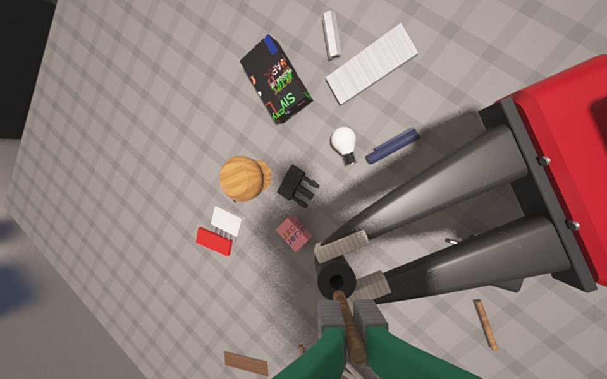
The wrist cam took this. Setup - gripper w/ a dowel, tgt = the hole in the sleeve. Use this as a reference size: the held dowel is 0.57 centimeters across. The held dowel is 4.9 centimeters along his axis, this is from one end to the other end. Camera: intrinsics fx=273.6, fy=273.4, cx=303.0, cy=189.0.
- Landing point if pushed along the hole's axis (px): [336, 288]
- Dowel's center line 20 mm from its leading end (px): [344, 314]
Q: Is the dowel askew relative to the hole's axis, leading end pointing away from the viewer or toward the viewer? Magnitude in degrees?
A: 0 deg
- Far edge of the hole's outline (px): [339, 289]
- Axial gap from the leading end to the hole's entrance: 9.8 mm
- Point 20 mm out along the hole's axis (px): [342, 296]
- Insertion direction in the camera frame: [0.01, 0.01, 1.00]
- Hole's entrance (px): [336, 282]
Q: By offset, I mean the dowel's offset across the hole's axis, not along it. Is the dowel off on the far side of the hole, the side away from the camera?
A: Yes
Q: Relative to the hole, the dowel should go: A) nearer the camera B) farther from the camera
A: A
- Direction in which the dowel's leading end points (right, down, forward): [0.01, 0.01, 1.00]
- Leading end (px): [338, 295]
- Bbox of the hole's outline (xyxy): [329, 274, 344, 289]
